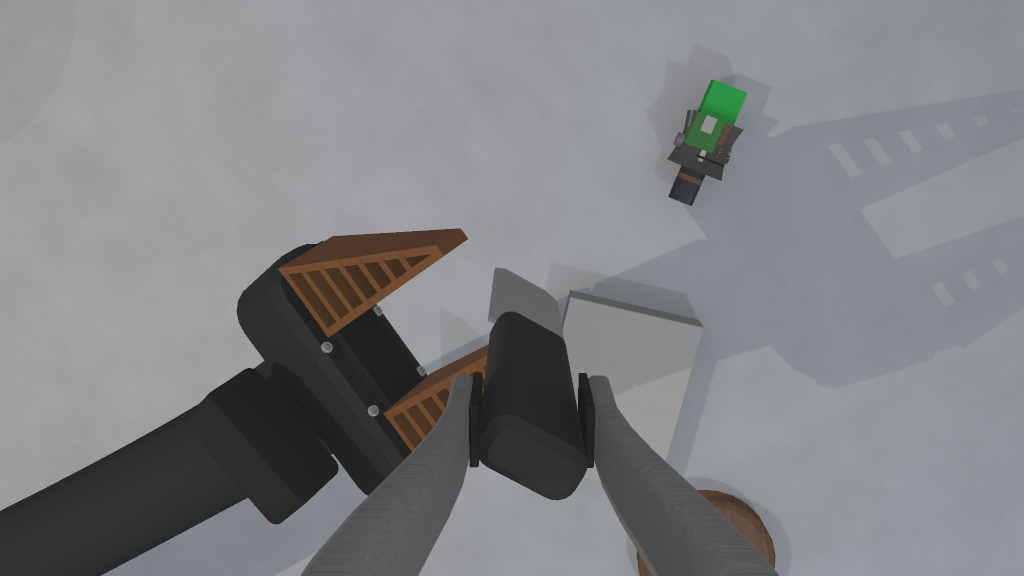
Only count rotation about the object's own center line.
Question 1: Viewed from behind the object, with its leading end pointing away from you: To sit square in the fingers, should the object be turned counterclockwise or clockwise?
counterclockwise
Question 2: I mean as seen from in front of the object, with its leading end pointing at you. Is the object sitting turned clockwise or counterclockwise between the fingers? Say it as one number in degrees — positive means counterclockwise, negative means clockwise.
29
